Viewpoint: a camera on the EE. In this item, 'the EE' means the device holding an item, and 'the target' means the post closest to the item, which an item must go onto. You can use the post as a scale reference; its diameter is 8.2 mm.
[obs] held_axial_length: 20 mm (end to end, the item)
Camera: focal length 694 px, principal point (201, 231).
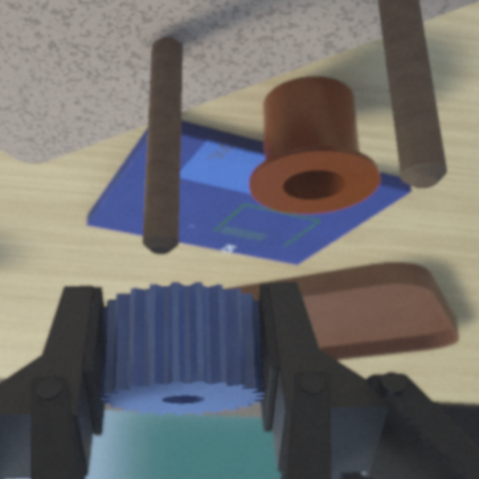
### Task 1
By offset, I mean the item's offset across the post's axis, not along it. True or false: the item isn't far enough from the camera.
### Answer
False
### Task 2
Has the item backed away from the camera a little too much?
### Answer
Yes
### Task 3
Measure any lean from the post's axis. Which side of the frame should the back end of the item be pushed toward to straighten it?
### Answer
Left
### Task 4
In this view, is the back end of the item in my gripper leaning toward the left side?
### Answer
No
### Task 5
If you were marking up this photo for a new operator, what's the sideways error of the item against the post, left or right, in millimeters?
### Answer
Right, 5.3 mm
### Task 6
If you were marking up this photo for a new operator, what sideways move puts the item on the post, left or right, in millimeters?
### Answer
Left, 5.3 mm
